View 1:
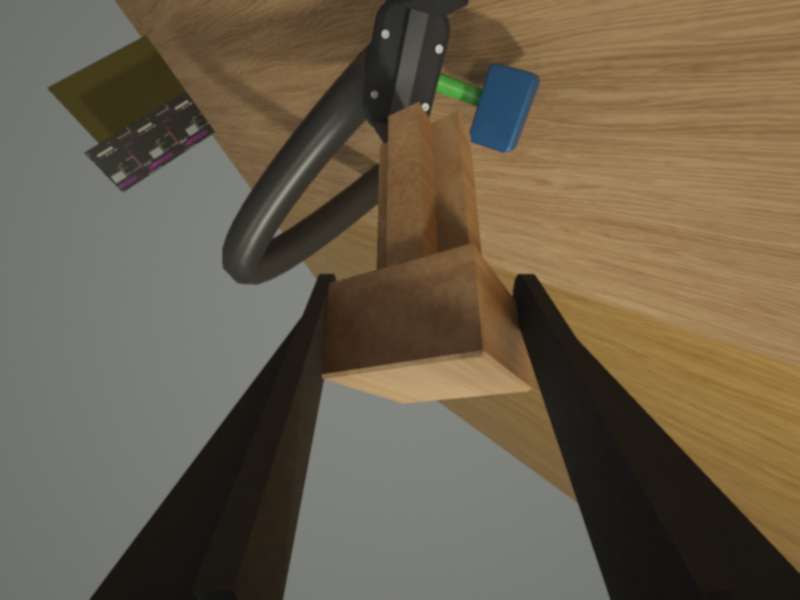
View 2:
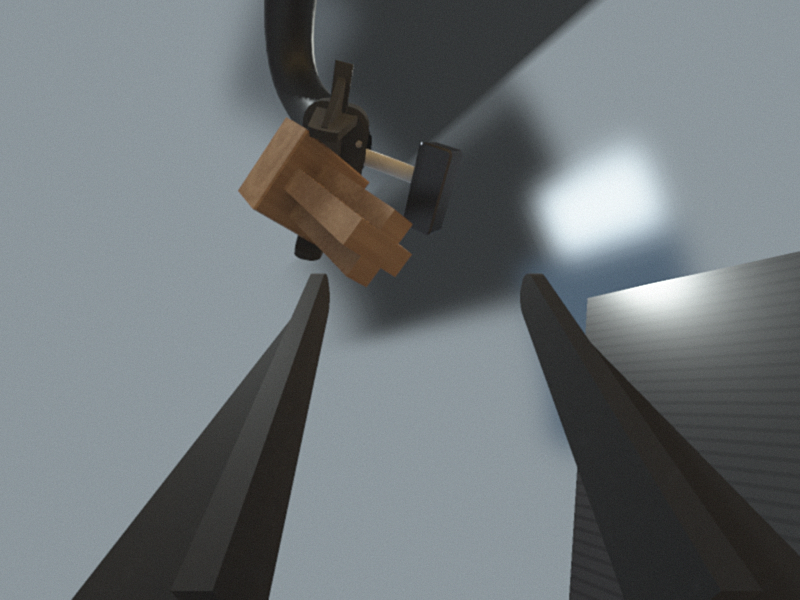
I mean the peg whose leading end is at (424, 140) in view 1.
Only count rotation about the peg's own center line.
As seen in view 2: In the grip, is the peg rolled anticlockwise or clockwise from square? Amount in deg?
clockwise, 30°

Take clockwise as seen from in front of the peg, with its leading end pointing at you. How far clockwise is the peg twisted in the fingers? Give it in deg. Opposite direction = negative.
30

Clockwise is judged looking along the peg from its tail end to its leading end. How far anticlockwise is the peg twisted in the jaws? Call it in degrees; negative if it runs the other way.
30
